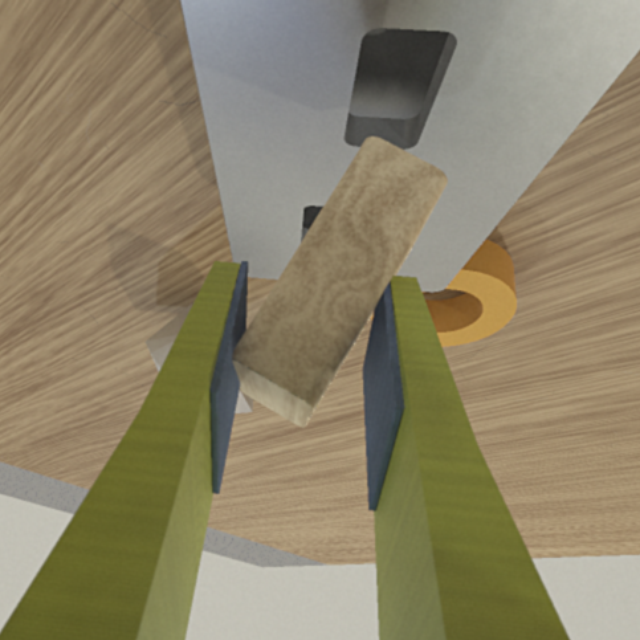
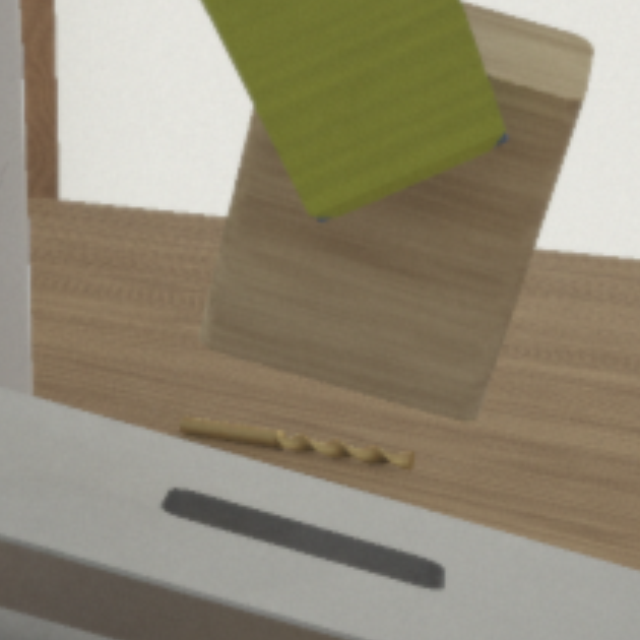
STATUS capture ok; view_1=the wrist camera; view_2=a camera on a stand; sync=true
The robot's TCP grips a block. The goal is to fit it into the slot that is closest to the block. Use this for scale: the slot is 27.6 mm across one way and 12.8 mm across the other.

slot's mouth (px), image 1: [393, 97]
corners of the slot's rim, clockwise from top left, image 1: [363, 26], [462, 31], [415, 150], [342, 145]

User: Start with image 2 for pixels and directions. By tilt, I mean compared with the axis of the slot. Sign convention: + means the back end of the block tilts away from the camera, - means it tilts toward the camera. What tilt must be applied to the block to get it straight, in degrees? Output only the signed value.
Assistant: +25.4
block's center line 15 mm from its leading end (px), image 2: [384, 216]
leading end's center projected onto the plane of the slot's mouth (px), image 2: [293, 533]
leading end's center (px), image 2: [345, 351]

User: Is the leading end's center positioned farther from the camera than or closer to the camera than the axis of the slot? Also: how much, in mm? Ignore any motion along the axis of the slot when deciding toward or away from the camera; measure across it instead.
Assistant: farther, 0.6 mm

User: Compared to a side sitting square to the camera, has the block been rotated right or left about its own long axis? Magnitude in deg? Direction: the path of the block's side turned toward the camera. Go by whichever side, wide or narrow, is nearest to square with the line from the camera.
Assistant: left, 0.1°
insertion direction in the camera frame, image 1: [0.11, -0.98, 0.15]
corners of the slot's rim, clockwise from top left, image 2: [172, 484], [444, 563], [444, 593], [157, 511]
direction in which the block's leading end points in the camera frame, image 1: [0.52, -0.85, 0.10]
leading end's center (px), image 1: [389, 203]
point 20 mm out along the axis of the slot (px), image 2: [363, 335]

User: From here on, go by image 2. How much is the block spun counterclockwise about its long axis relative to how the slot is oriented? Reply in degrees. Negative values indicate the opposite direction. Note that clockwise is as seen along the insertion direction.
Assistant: 0.0
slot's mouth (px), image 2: [304, 537]
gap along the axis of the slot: 18.1 mm
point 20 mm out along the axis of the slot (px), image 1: [383, 218]
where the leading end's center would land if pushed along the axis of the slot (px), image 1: [398, 92]
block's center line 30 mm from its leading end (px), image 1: [286, 373]

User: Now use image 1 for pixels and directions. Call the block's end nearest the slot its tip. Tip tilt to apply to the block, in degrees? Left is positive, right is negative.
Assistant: +25.1°

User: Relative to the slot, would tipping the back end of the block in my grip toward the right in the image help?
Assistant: Yes

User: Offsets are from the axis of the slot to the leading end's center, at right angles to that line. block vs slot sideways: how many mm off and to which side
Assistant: 0.7 mm, right

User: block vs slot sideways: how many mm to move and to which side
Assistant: 0.7 mm, left
